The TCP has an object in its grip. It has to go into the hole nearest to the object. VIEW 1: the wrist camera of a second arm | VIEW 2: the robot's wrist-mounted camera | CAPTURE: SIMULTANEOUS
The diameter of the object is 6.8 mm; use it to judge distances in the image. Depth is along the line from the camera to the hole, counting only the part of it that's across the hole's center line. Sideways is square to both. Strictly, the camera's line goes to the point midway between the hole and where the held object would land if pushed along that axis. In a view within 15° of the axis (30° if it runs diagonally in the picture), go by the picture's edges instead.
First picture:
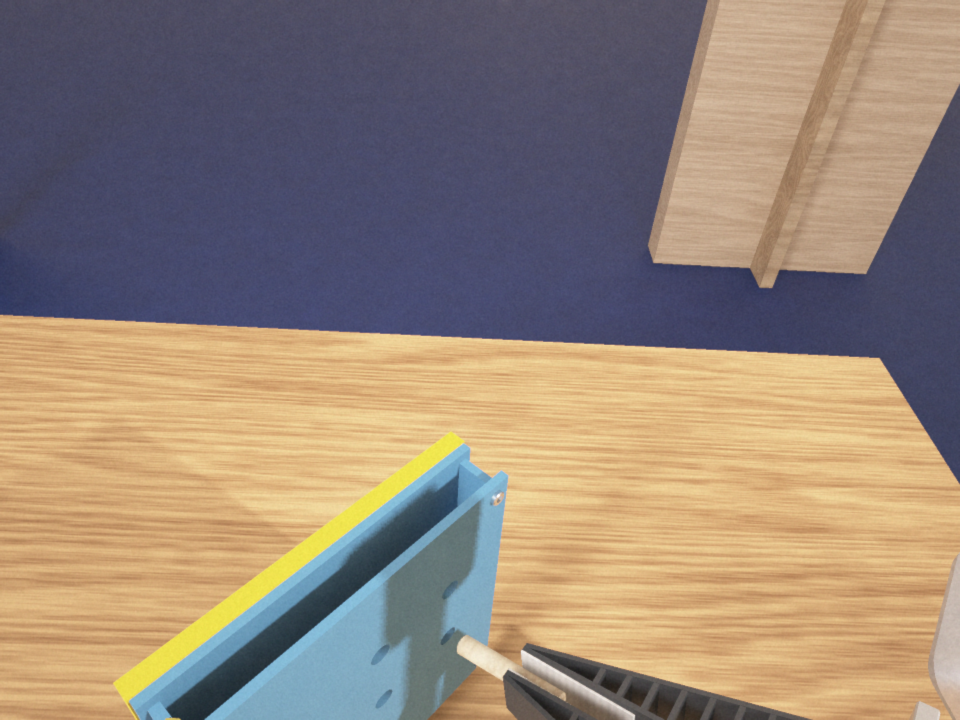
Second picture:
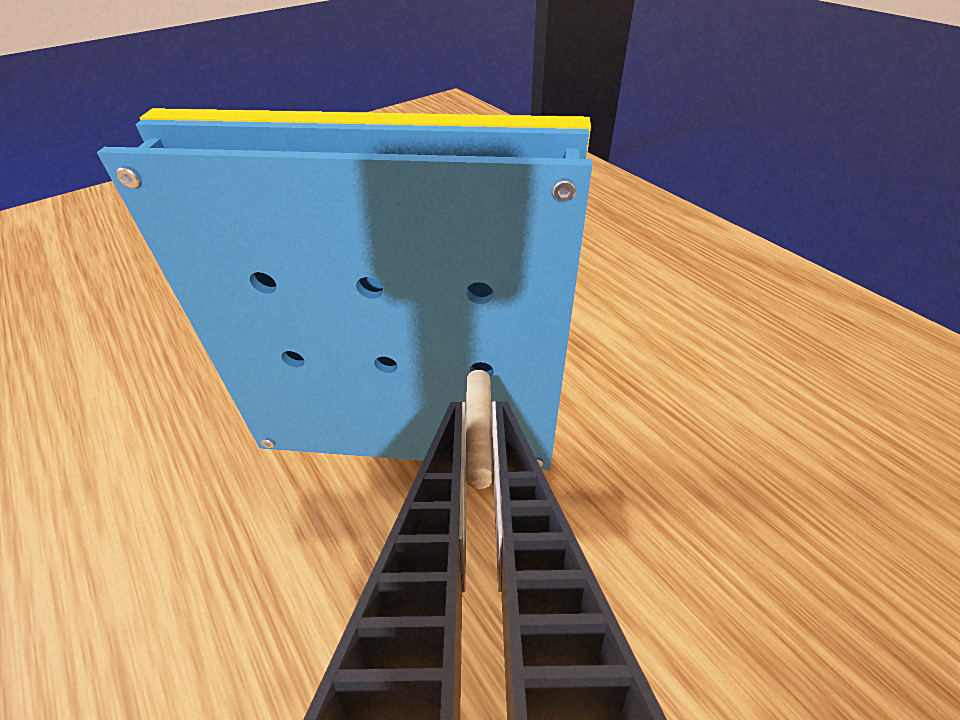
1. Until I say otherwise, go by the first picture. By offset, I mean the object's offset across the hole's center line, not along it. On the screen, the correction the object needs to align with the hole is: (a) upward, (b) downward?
(b) downward
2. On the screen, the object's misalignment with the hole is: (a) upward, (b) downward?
(a) upward
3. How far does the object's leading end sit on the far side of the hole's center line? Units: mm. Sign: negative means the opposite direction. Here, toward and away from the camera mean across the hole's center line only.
-3.7
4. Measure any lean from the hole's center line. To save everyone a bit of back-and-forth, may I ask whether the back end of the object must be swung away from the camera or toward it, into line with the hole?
Away
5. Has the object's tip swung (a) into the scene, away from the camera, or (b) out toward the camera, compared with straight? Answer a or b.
a
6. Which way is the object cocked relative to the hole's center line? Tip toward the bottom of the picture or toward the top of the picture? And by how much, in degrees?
Down, 10°
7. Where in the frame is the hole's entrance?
(447, 636)
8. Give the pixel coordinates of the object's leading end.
(461, 643)
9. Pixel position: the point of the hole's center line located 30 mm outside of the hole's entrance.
(512, 695)
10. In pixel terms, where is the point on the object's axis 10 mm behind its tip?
(485, 657)
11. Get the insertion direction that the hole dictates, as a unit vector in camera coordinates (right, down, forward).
[-0.74, -0.47, 0.48]
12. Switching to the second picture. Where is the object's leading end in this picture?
(478, 378)
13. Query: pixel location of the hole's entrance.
(481, 370)
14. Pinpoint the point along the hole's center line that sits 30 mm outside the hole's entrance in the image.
(470, 451)
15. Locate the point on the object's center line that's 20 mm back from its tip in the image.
(479, 423)
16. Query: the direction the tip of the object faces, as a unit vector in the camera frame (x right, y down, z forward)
[-0.01, -0.57, 0.82]
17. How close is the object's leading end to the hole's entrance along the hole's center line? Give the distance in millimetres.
6.7 mm
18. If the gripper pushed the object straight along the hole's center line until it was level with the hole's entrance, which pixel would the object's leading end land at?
(480, 361)
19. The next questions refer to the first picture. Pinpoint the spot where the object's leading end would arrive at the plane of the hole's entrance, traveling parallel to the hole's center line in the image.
(447, 630)
